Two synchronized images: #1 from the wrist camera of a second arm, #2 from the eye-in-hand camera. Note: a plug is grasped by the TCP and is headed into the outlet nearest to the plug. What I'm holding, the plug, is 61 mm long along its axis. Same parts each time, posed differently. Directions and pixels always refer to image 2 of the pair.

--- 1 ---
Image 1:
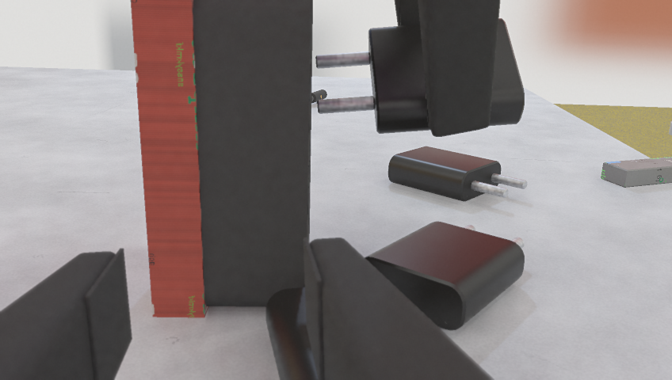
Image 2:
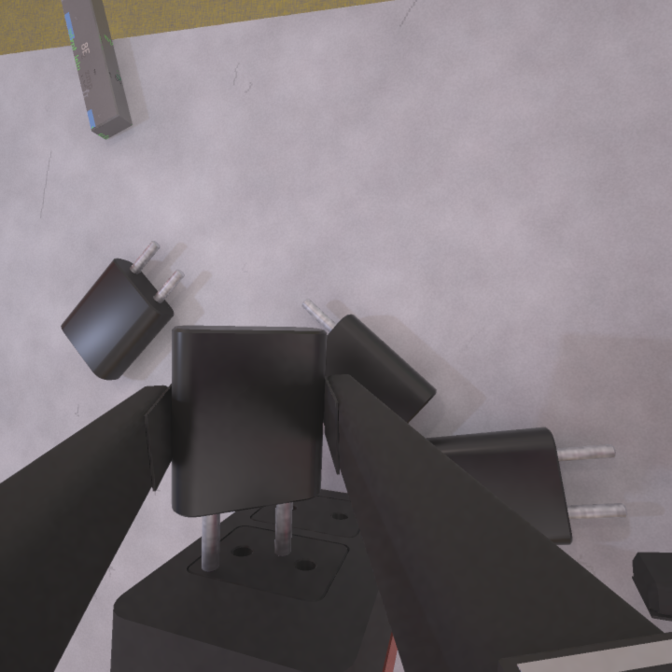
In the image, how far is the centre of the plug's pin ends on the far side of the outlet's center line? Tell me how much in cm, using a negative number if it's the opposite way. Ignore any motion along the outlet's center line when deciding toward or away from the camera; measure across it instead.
-0.5

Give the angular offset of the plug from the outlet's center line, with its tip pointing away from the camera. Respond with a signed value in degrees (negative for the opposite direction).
6
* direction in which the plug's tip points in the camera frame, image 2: [-0.04, 0.99, 0.10]

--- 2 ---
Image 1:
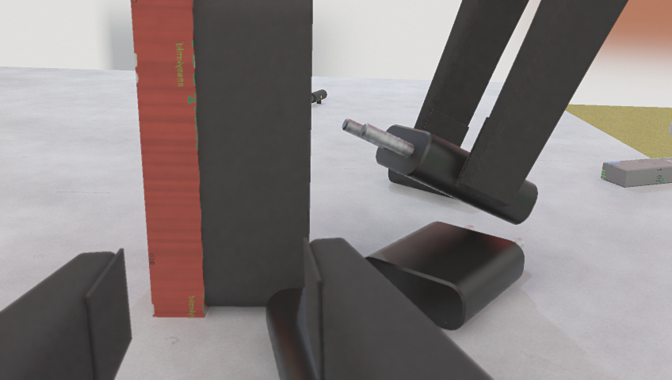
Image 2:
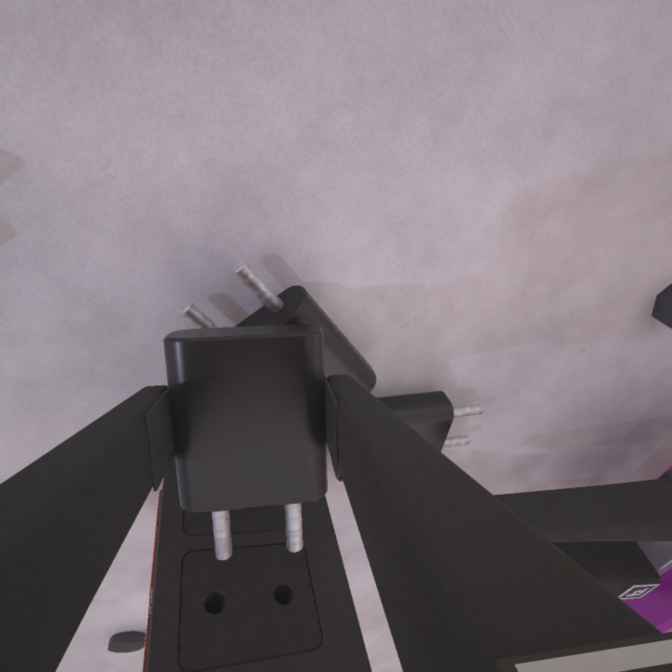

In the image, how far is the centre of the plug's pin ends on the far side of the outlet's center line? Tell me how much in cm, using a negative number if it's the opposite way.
0.5

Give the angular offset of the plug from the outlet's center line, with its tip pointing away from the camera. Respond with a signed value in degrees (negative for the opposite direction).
-19
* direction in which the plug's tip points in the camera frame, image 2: [0.02, 0.98, 0.20]

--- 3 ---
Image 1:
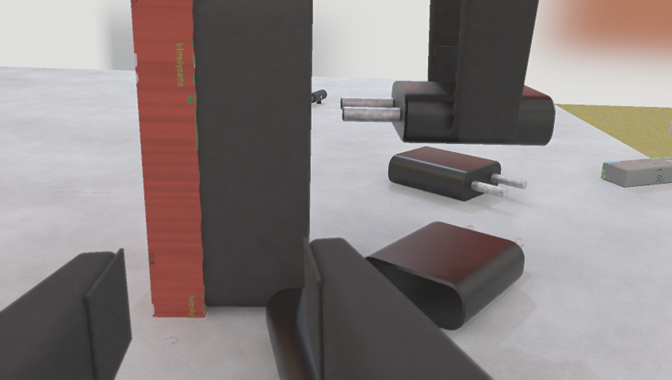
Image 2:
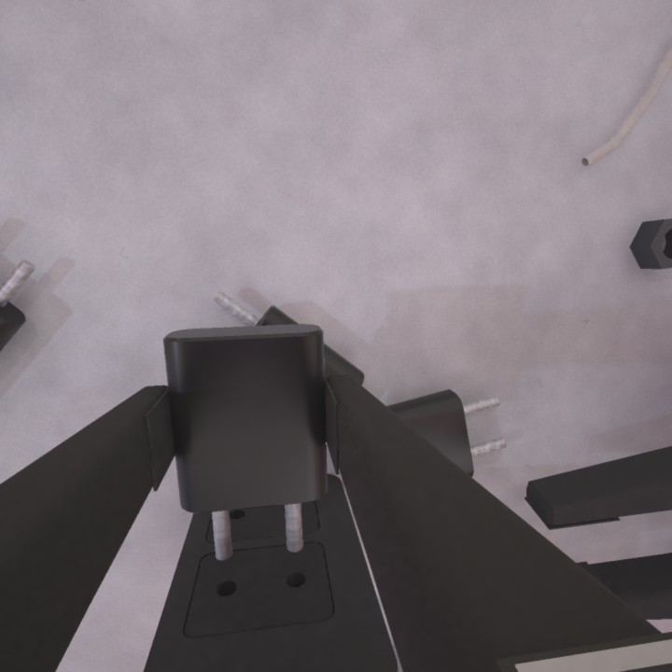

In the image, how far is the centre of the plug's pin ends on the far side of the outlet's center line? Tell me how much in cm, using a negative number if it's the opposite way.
0.0

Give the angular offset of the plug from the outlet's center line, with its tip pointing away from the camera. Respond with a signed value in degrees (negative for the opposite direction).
0
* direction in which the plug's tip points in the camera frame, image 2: [0.02, 0.98, 0.20]

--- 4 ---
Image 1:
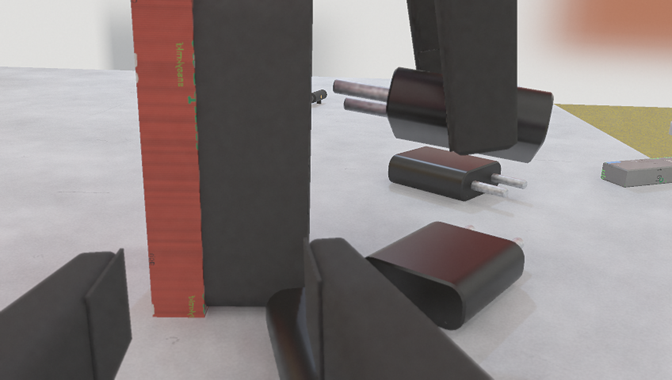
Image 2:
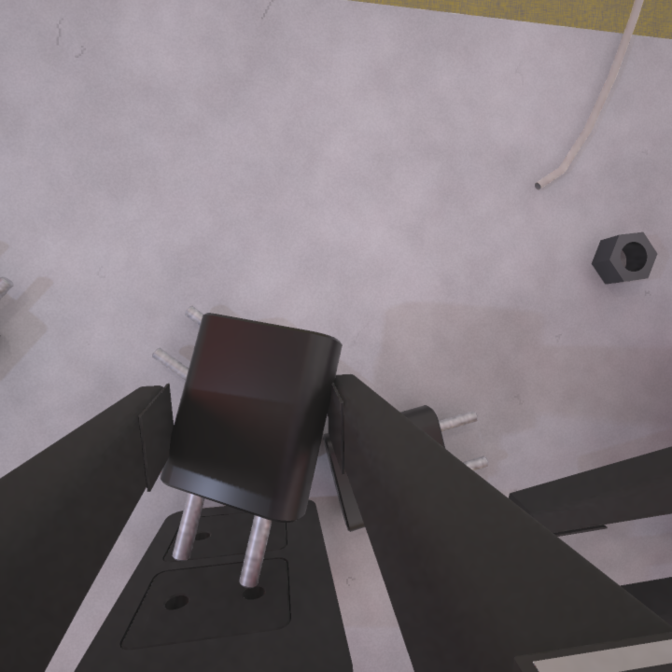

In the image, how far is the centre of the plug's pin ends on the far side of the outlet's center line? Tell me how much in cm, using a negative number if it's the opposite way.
-0.4

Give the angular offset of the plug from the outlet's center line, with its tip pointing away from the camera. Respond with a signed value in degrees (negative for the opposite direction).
-3
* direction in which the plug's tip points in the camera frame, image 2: [-0.22, 0.97, -0.11]
